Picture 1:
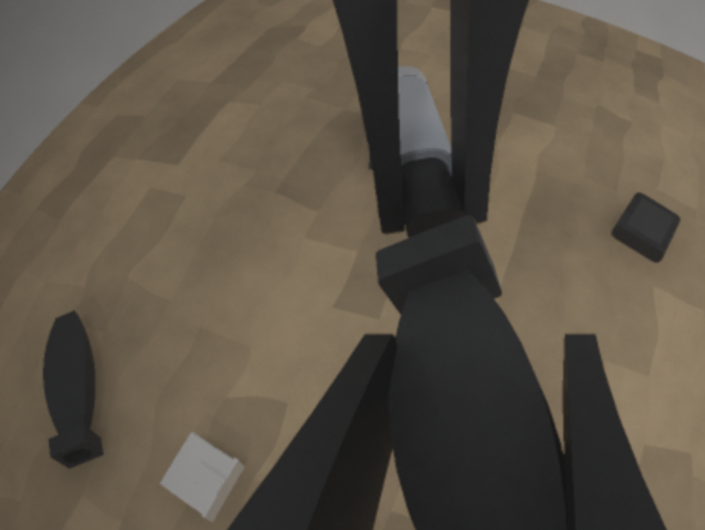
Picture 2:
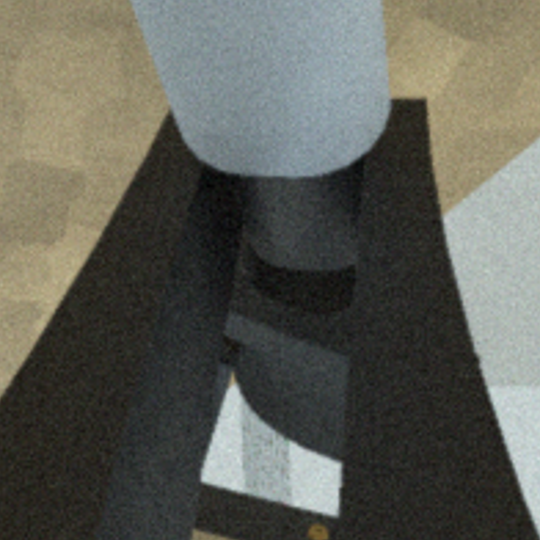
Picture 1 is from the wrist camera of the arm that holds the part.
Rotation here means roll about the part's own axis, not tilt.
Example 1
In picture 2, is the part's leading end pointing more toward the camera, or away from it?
Toward

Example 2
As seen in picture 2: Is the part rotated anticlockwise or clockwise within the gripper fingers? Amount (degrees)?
Clockwise, 11.5°

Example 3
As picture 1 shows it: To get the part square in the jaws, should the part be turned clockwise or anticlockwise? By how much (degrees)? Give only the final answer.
Clockwise, 11.5°
